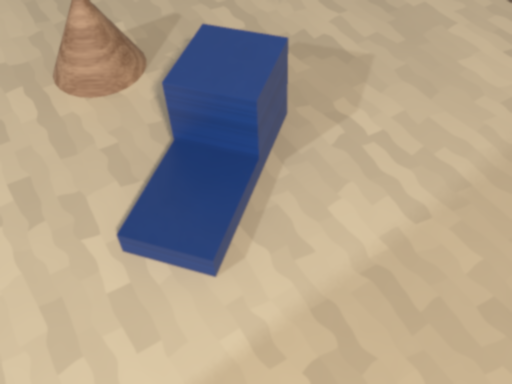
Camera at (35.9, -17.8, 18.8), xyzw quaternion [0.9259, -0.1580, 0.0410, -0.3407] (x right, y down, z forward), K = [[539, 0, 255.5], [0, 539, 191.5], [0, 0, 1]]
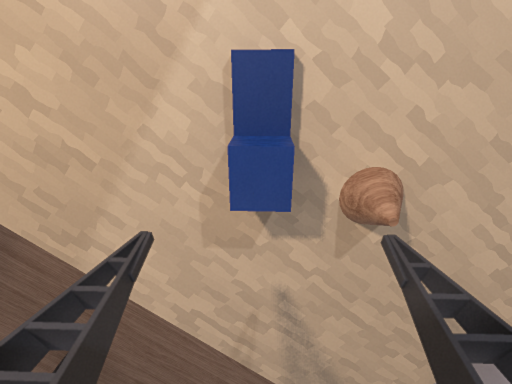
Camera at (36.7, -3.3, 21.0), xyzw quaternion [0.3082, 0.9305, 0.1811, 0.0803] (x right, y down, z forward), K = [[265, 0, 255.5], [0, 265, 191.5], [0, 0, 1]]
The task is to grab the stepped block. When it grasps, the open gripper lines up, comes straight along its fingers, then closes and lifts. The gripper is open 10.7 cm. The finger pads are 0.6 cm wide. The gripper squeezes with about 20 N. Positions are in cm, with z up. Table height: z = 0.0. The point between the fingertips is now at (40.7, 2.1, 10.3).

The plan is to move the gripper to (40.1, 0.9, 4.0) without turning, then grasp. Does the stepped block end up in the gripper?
Yes.
